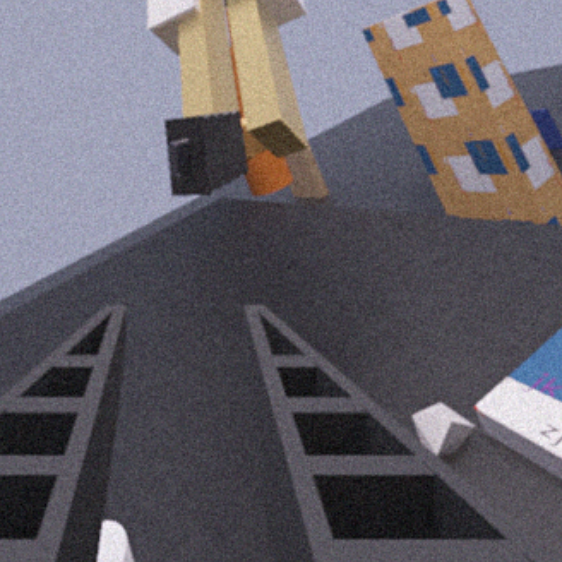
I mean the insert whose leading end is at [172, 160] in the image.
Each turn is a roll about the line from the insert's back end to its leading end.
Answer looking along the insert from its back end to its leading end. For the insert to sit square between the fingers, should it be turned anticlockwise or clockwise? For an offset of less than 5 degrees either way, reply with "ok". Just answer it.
Clockwise
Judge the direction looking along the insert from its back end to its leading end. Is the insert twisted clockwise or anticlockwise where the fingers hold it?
Anticlockwise
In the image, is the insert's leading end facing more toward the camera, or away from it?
Toward
